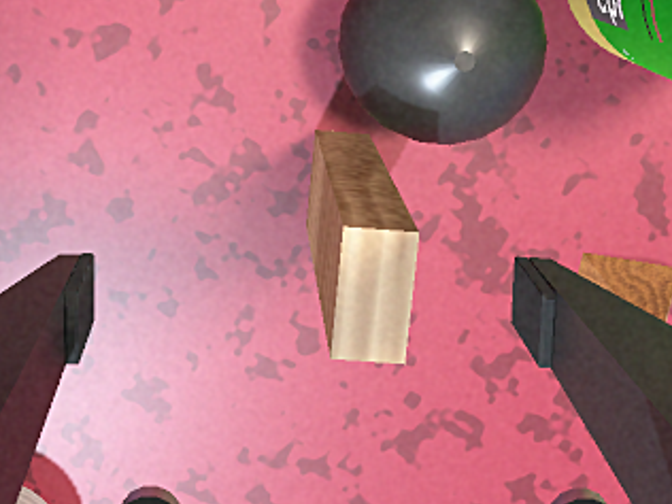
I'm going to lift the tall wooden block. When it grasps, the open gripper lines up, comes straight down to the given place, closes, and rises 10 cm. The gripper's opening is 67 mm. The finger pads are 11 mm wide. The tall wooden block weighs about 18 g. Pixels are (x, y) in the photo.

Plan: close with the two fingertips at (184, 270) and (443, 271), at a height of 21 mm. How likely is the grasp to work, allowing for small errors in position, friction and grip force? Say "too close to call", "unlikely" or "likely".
too close to call
